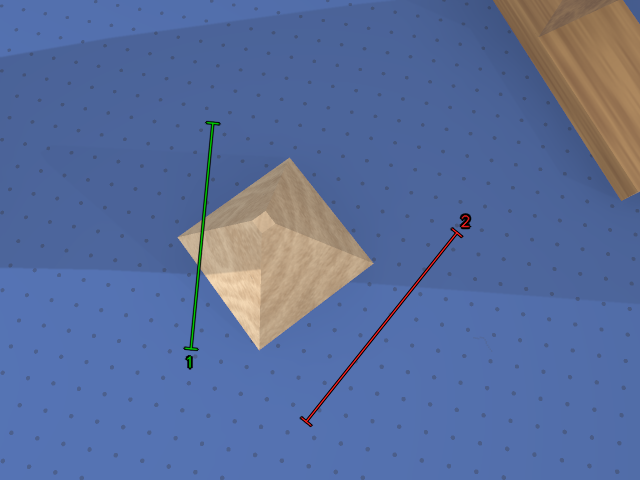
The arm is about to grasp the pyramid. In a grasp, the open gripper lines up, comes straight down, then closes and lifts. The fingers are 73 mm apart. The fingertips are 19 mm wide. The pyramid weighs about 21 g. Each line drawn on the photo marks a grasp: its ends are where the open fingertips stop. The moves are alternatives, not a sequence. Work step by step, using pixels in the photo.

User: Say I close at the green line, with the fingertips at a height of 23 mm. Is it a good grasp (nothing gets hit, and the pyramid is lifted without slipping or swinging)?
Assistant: Open fingertips: (191, 348) and (212, 123)
Way in: clear.
The fingers overlap it by 5 mm from their tips.
They meet a corner or a slope.
That's too steep for friction to hold.
Answer: No

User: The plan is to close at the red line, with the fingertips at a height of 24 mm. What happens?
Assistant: Open fingertips: (306, 421) and (456, 232)
Way in: clear.
Between the pads: nothing. They close 23 mm to the side of it.
Answer: The fingers miss it, and close on air.
